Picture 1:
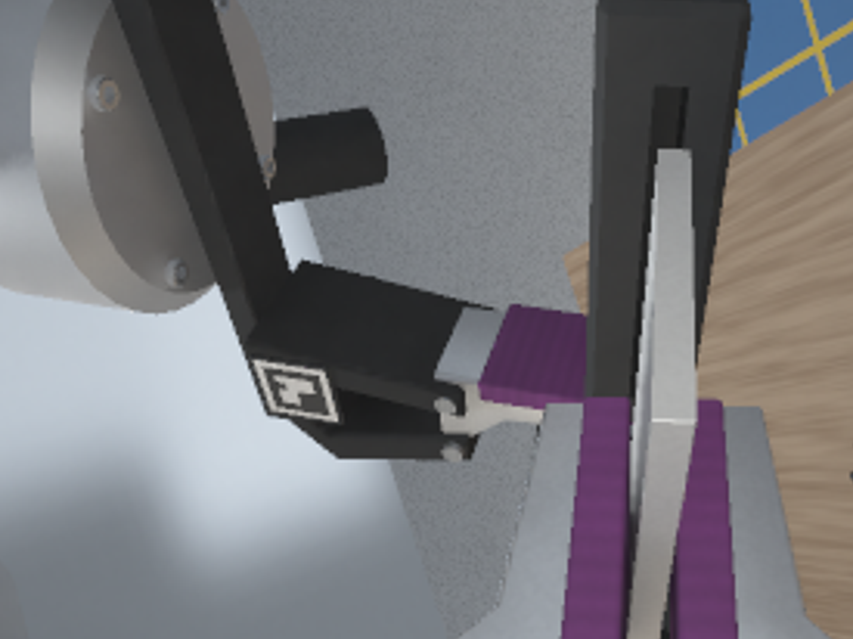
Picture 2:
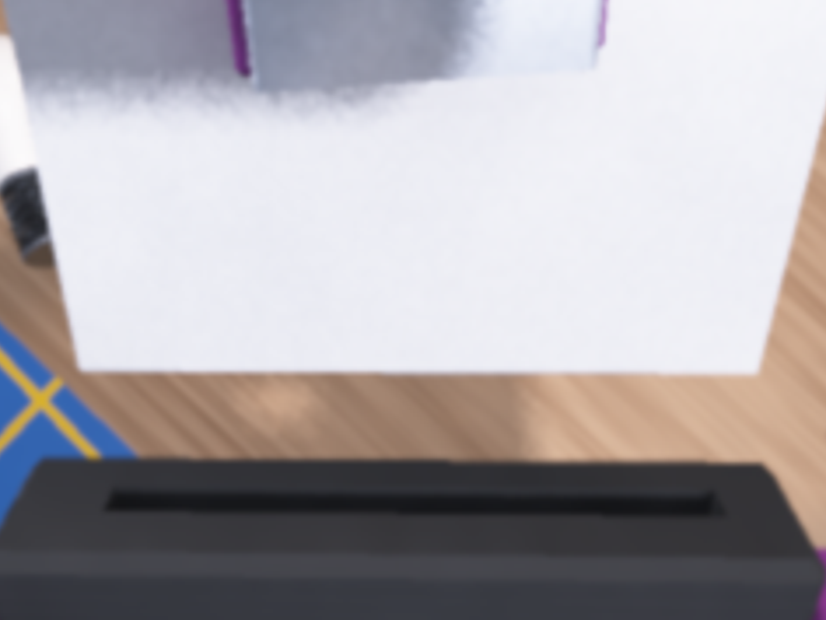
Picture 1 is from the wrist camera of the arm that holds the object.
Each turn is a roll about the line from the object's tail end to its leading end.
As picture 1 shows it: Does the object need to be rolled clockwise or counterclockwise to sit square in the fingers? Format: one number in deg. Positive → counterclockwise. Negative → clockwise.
4

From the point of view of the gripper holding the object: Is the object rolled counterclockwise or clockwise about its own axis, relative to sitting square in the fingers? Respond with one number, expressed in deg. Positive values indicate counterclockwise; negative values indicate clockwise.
-4

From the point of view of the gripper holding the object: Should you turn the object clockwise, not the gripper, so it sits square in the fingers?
No
